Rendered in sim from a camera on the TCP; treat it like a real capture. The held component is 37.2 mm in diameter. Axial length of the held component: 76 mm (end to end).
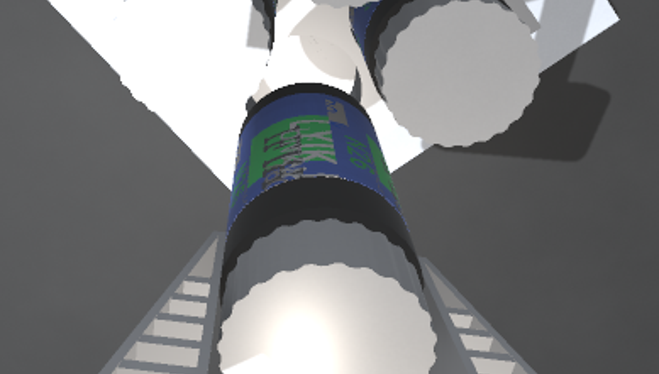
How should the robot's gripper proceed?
It's lined up and straight, so slide it straight in.
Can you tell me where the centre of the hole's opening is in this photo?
[302, 92]
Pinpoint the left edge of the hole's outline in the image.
[242, 97]
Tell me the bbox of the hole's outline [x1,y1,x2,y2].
[242, 35, 361, 145]
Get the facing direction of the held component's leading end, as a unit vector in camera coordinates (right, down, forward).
[0.01, -0.38, 0.93]
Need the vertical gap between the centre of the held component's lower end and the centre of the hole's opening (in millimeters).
35.5
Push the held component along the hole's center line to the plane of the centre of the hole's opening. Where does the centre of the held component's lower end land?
[302, 94]
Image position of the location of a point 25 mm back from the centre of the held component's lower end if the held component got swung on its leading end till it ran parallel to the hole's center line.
[310, 190]
